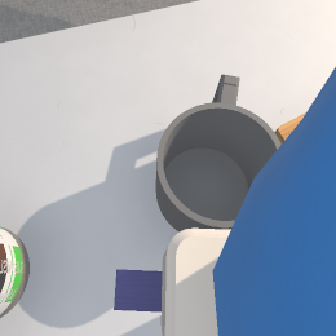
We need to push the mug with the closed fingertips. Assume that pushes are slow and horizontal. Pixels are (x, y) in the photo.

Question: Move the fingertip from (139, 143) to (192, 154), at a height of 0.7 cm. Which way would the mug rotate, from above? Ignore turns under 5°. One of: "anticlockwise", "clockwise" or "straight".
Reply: clockwise
